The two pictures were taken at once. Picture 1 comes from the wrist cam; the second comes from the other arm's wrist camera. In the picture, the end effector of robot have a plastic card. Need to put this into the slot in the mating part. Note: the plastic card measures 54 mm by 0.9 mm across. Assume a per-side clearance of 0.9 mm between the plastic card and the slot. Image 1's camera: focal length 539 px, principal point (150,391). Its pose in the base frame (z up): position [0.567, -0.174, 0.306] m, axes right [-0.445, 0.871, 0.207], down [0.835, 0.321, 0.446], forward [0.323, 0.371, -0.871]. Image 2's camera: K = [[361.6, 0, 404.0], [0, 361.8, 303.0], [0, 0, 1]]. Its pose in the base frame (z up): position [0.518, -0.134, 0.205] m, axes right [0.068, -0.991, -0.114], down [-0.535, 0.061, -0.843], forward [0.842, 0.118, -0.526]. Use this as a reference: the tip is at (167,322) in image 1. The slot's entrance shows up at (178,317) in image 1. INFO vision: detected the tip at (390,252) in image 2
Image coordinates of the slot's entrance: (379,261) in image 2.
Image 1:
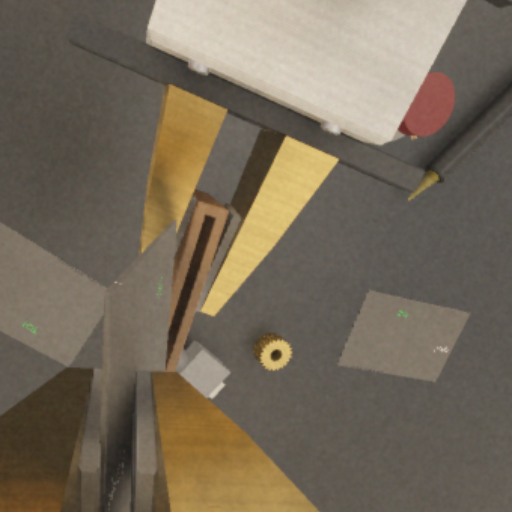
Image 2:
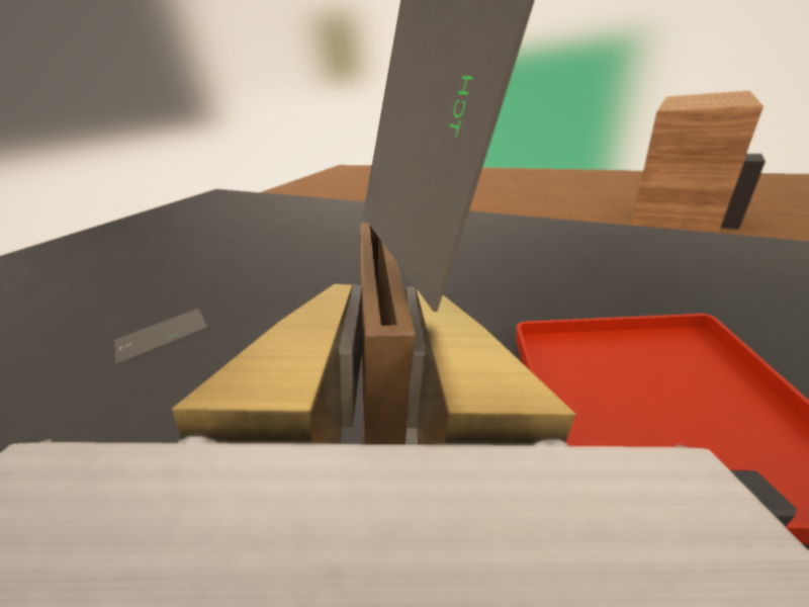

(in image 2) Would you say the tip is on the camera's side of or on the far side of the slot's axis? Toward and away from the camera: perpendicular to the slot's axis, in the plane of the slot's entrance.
far side
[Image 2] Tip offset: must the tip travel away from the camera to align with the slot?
no
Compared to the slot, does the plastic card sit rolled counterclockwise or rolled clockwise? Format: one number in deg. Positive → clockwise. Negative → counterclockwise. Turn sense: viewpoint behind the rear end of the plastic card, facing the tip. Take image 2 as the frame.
-13
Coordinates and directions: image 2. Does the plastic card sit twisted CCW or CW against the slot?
It sits twisted 13° CCW.
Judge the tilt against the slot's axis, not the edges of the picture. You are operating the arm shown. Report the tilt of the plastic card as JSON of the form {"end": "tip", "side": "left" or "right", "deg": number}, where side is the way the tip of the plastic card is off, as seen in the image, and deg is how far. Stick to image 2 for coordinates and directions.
{"end": "tip", "side": "left", "deg": 10}
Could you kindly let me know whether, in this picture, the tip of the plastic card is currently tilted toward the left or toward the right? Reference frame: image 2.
The tip is tilted toward the left.
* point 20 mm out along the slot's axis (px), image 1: (184,343)
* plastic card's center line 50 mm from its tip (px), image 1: (141,392)
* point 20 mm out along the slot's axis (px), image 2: (382,172)
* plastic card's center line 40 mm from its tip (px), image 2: (434,55)
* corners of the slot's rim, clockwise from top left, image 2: (369,225), (378,225), (397,324), (381,324)
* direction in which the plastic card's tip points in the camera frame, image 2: [-0.22, 0.86, 0.46]
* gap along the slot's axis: 1.6 mm
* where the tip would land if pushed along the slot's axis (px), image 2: (390,258)
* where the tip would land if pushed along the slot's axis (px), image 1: (167,320)
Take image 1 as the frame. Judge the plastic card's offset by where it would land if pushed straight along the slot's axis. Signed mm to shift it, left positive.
-3.1 mm
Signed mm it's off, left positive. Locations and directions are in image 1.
3.1 mm
